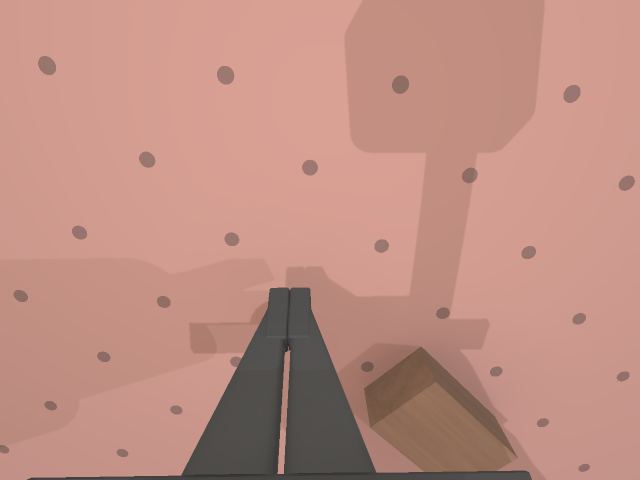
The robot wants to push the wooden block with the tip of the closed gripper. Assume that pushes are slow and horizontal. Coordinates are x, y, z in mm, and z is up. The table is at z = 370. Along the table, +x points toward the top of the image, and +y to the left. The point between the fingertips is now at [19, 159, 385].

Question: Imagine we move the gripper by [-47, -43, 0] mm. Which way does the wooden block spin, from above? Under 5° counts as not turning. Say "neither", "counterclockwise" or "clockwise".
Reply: neither

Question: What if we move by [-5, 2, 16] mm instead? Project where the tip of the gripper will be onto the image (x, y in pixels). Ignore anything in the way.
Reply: [279, 337]

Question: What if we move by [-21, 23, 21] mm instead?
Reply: [209, 393]
